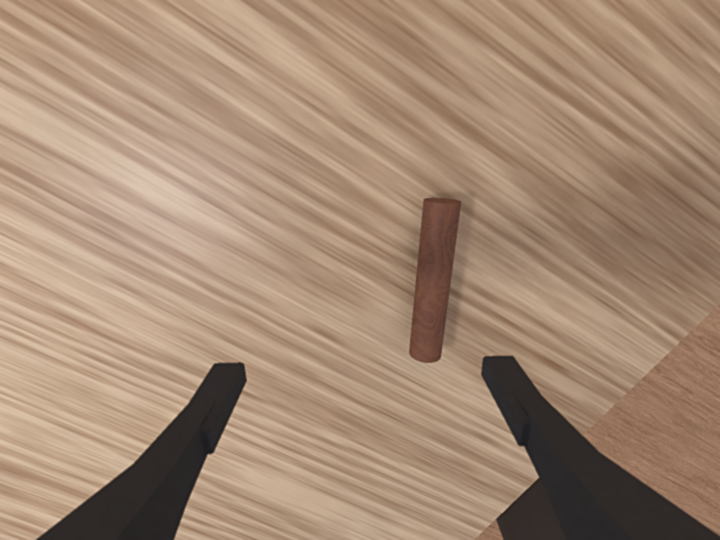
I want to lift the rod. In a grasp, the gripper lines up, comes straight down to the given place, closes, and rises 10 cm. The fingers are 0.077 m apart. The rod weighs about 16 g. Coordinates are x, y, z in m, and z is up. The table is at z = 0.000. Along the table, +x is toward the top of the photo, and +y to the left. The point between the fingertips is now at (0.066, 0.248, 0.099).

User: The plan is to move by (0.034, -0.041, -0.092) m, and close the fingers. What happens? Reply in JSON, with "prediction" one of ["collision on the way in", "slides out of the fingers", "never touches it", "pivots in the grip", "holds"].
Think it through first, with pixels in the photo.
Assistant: Open fingertips: (366, 214) and (510, 210)
Their height above the table: 0.007 m
Way in: clear.
The fingers overlap it by 0.012 m from their tips.
Width at the pads: 0.019 m
Once gripped, the pads press on it head-on.
Weight: about 16 g
Center of mass: (432, 283), 0.040 m horizontally from the middle of where it's gripped
The pads can hold that.
Answer: {"prediction": "holds"}
